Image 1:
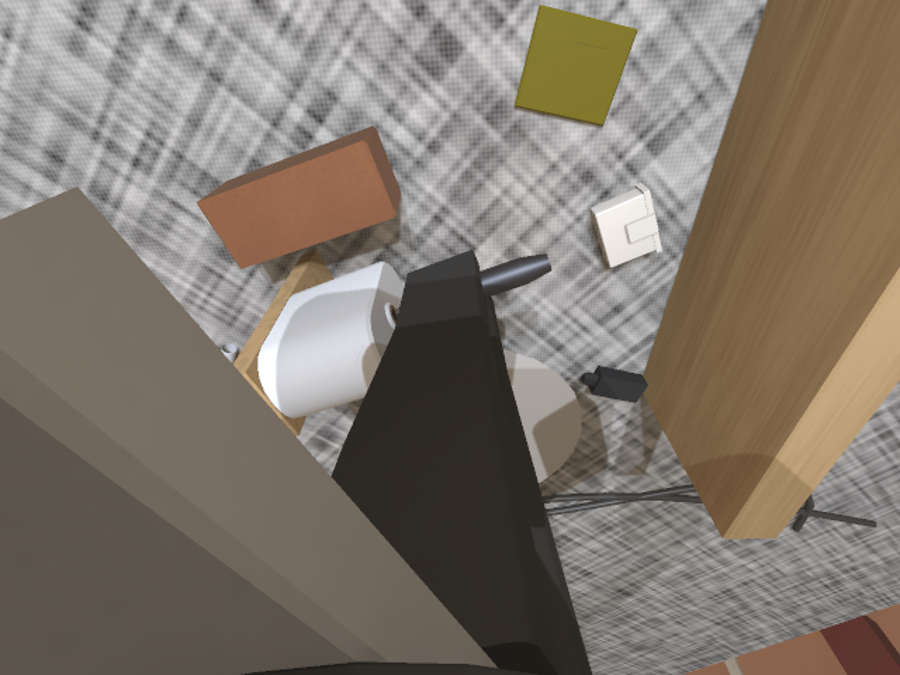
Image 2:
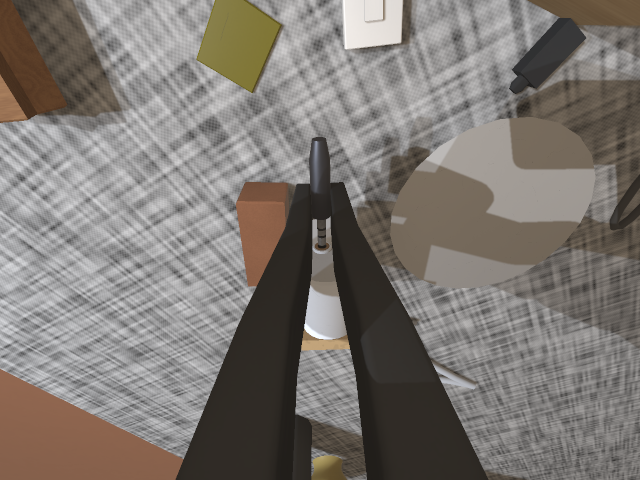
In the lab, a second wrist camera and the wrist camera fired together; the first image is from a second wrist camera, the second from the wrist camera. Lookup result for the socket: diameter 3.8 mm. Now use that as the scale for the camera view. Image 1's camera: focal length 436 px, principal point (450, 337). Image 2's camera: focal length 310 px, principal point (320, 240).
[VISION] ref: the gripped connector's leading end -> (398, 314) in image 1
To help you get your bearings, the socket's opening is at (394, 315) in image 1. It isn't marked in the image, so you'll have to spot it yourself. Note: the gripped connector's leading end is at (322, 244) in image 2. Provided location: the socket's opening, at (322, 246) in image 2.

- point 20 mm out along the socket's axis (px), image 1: (461, 292)
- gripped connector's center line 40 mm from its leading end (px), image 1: (535, 266)
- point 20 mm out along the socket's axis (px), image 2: (320, 203)
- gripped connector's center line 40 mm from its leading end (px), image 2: (319, 149)
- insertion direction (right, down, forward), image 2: [0.03, 0.82, 0.58]
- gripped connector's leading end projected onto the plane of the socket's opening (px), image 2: (322, 246)
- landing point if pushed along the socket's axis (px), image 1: (394, 315)
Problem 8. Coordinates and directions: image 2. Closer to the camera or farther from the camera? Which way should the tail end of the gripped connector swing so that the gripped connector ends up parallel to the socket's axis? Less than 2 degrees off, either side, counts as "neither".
neither
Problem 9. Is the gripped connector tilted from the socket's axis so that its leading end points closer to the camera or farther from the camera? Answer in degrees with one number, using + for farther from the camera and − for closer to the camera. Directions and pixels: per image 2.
0
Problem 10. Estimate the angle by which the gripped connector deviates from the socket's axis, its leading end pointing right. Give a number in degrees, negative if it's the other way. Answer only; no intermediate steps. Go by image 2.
0
